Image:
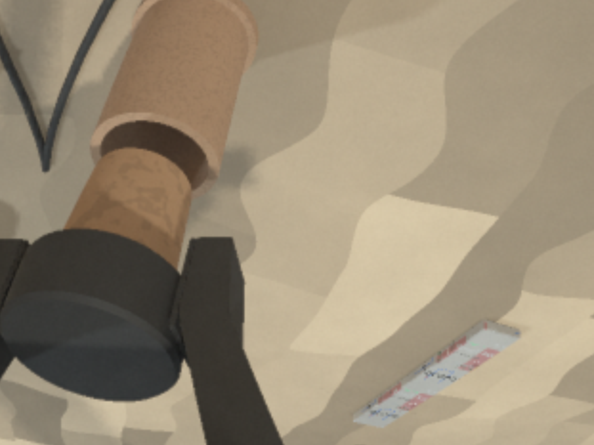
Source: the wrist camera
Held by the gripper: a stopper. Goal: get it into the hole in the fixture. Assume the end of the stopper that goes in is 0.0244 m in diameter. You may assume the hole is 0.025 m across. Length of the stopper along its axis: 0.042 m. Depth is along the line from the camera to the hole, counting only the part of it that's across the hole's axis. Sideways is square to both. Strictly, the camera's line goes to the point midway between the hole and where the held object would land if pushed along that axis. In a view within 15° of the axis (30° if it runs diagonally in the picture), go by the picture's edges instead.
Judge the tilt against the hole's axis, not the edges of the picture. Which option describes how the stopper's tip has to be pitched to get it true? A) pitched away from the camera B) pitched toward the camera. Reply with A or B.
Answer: B

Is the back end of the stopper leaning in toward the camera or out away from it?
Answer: toward

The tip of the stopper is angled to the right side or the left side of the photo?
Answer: It is angled to the right side.

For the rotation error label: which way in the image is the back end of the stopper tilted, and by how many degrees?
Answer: Left, 3°
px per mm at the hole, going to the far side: 2.9
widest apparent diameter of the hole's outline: 111 px
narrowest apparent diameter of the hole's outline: 72 px
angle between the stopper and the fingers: 0°
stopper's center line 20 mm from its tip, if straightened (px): [119, 267]
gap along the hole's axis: 8 mm
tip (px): [141, 188]
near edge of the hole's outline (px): [165, 124]
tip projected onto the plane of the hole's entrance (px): [150, 159]
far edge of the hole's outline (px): [144, 193]
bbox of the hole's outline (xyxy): [100, 120, 208, 196]
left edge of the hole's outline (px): [100, 144]
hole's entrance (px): [153, 160]
